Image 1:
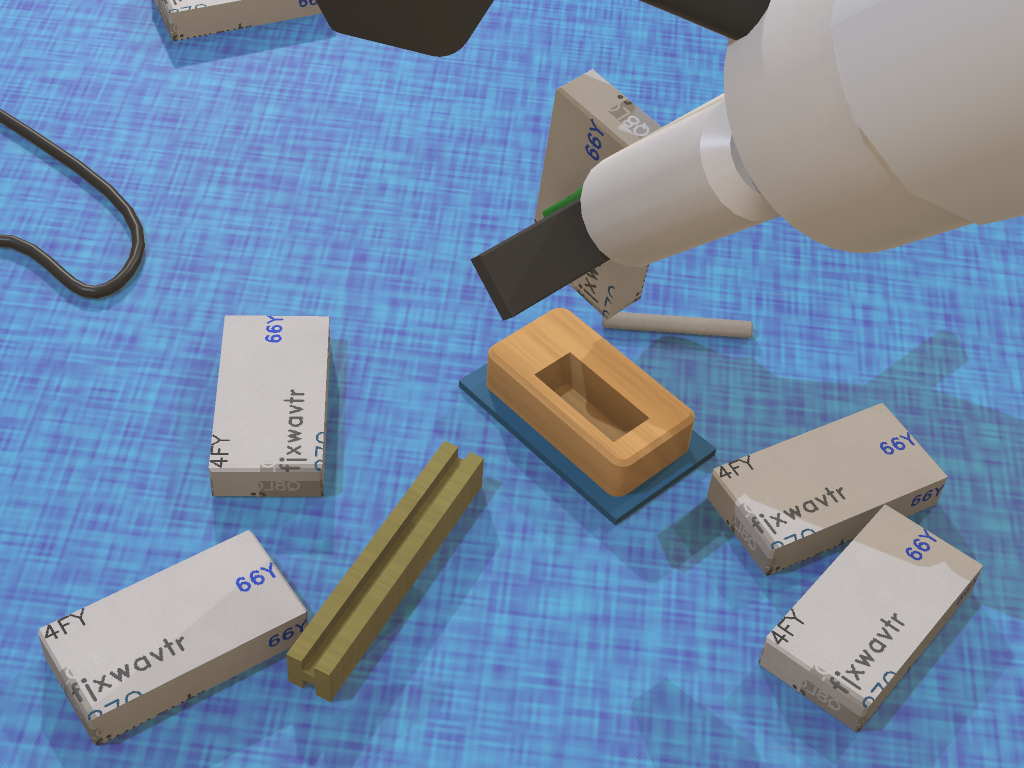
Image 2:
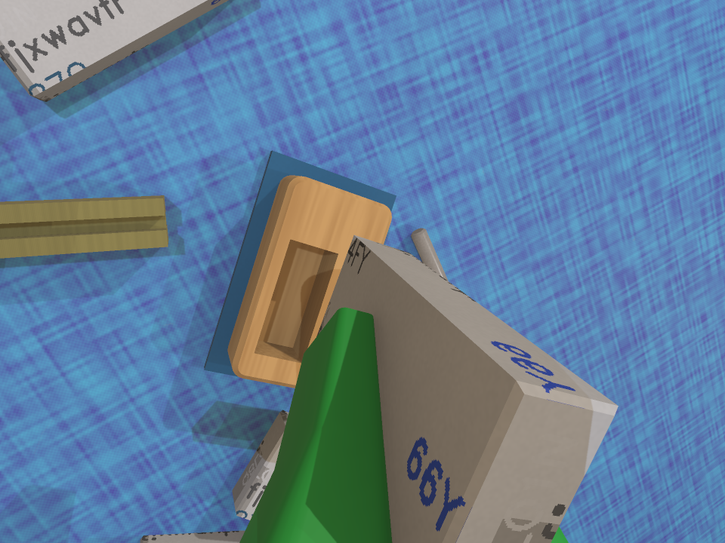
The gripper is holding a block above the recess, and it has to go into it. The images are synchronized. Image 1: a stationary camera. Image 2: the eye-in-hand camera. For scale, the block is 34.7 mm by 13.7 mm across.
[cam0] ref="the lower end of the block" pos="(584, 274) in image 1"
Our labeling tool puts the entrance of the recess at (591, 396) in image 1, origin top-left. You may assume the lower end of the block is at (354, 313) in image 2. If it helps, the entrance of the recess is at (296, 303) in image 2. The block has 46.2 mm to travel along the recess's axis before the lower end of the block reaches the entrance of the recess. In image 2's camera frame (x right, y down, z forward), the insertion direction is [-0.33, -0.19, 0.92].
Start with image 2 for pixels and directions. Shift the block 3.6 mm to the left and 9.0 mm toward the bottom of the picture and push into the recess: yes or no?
No. Tilt the block's back end 4° to the right and 5° toward the top of the picture, pivoting on its leading end. Then make that move, and guide it straight in.
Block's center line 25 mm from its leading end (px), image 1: (595, 219)
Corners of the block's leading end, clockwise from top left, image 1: (533, 250), (562, 232), (635, 299), (607, 318)
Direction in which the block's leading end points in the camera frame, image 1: [-0.10, 0.59, 0.80]
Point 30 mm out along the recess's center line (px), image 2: (321, 332)
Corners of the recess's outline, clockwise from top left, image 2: (290, 239), (338, 253), (302, 363), (254, 353)
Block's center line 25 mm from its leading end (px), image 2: (387, 362)
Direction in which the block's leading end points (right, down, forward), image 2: [-0.26, -0.28, 0.92]
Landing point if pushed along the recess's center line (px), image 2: (307, 274)
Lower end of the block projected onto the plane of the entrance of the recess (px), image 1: (571, 378)
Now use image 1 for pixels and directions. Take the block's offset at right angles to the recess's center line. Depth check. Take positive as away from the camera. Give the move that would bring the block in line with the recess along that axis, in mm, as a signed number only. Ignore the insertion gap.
-6.7
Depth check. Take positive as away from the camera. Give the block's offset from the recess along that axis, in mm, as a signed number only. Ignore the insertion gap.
+6.7
